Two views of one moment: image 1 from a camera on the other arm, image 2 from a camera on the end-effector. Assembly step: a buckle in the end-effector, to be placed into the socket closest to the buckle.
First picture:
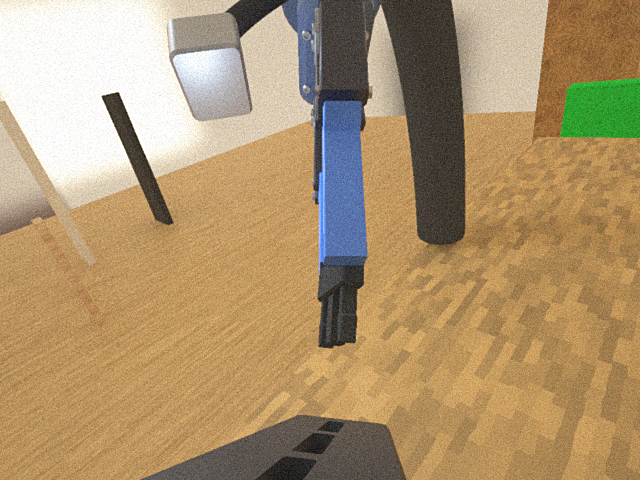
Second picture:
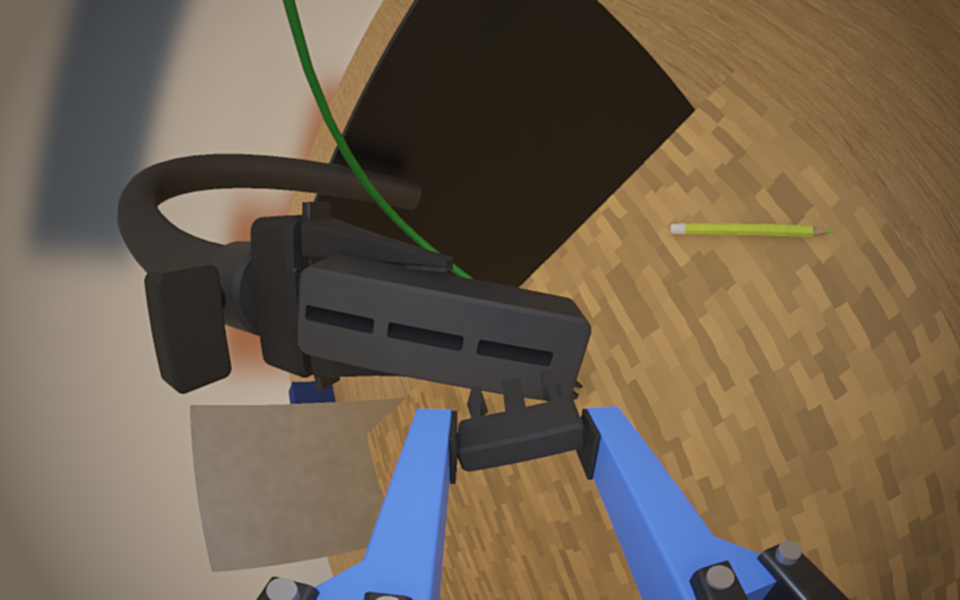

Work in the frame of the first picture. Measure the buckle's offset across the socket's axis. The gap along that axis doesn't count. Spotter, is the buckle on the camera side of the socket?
Yes

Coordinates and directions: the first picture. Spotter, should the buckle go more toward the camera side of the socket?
No
